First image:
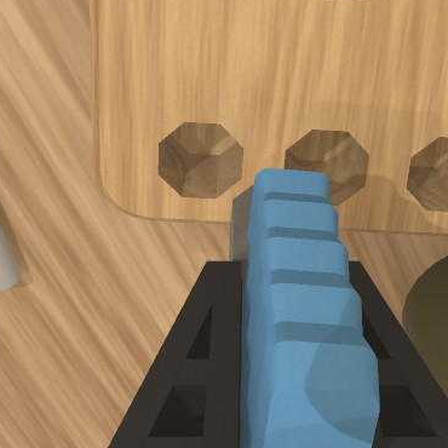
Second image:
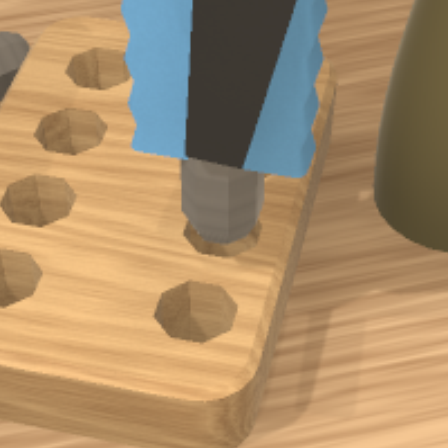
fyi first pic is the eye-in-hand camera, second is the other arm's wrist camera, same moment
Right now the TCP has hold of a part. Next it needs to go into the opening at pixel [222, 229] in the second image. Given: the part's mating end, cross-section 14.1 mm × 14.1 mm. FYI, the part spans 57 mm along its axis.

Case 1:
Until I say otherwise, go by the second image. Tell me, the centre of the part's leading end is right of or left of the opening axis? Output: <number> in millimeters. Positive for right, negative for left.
0.0

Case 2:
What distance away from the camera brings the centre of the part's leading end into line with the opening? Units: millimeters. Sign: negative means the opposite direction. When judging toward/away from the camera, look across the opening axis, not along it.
10.0

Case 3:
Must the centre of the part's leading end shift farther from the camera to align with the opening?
Yes

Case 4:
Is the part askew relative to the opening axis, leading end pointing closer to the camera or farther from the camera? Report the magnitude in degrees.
Closer, 1°

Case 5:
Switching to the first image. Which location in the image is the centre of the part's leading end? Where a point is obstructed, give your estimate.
[272, 205]

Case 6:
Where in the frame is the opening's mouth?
[325, 168]

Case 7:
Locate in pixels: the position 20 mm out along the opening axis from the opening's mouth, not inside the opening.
[338, 228]

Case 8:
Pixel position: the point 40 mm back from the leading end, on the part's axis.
[291, 380]

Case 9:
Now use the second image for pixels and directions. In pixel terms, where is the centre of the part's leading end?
[222, 224]

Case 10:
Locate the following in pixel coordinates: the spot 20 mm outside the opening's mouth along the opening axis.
[224, 149]

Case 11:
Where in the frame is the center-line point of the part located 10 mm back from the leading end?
[222, 182]

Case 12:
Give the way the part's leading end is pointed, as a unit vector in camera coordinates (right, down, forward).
[0.04, 0.59, 0.81]

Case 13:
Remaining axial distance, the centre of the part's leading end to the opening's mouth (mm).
10.6 mm

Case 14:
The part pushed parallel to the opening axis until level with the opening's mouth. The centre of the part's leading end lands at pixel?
[222, 265]

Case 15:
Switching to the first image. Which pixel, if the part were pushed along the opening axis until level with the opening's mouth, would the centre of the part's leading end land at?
[271, 175]
